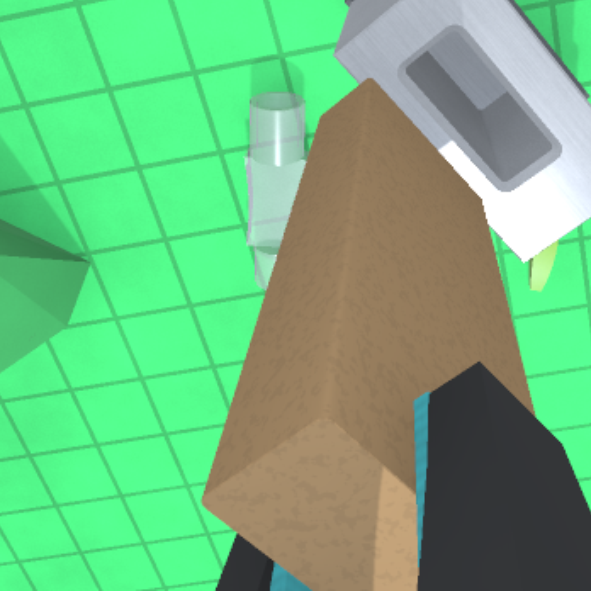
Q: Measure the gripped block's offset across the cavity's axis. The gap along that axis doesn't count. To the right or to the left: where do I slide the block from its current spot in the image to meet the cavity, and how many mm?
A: To the right, 19.8 mm
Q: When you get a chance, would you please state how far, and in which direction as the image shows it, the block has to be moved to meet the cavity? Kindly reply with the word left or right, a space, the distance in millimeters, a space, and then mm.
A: right 19.8 mm
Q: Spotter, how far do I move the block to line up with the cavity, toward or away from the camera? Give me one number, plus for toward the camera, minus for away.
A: +1.9 mm
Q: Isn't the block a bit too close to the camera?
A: No
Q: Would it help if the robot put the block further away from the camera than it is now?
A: No
